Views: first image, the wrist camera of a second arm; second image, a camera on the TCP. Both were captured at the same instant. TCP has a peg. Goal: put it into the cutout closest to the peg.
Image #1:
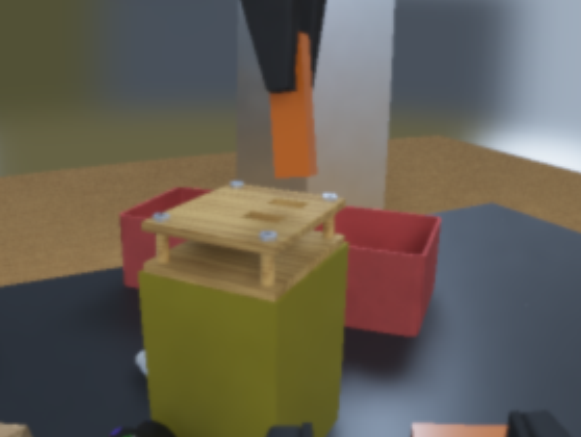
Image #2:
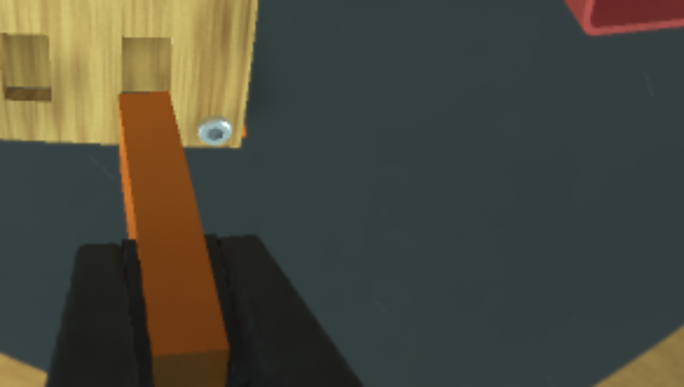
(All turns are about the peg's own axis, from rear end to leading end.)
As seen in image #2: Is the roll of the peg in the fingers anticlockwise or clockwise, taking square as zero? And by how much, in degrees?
Anticlockwise, 2 deg
